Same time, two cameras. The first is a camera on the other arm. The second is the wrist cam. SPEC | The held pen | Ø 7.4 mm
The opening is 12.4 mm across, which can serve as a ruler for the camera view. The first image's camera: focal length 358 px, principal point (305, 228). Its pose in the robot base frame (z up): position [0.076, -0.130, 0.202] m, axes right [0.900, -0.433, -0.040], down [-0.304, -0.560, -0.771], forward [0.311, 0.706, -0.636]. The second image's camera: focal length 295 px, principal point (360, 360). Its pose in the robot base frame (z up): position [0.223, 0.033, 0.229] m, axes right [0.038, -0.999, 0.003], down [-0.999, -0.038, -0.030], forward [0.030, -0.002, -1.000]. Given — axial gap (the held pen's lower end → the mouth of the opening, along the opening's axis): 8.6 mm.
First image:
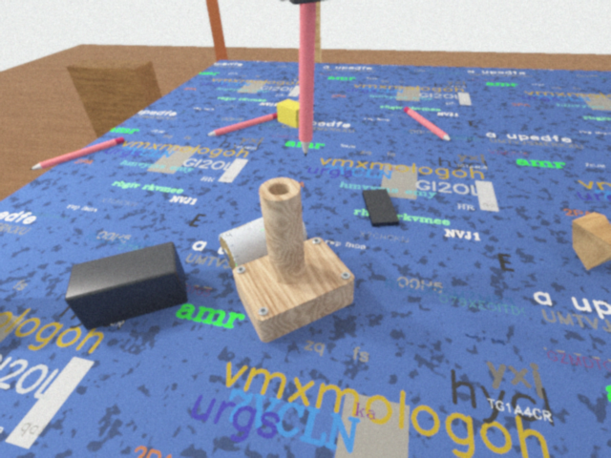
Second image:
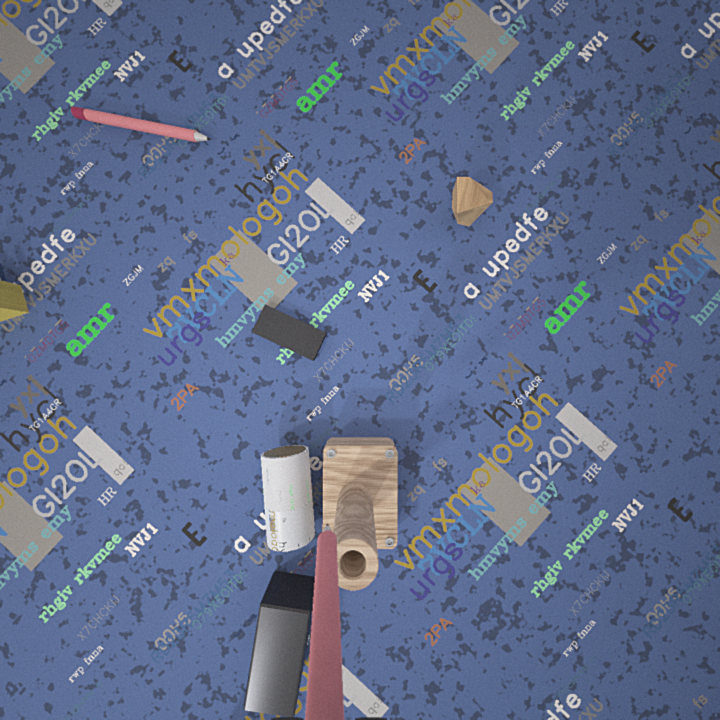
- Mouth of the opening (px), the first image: (279, 188)
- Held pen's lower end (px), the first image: (305, 156)
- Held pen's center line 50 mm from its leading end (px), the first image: (306, 69)
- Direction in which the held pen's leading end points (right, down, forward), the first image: [-0.01, 0.71, 0.70]
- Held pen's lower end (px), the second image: (327, 524)
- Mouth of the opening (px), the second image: (353, 564)
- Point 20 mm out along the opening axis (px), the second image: (352, 598)
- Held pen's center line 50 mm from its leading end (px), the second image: (326, 623)
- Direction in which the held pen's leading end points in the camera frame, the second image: [-0.10, 0.04, 0.99]
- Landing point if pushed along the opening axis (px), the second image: (329, 514)
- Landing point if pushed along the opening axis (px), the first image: (306, 169)
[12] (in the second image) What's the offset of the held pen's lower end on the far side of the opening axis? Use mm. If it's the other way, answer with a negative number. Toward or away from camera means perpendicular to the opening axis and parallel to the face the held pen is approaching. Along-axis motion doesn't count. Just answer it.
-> -21
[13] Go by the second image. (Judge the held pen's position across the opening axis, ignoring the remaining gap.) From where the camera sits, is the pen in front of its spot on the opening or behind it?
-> in front
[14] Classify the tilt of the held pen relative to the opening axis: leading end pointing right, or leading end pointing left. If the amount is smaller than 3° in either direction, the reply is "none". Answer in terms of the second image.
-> Left
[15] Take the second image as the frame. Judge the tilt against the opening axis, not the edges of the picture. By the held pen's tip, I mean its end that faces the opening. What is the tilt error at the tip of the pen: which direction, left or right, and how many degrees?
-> Left, 6°
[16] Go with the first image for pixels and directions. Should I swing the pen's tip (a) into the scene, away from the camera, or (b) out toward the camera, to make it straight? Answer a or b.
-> b
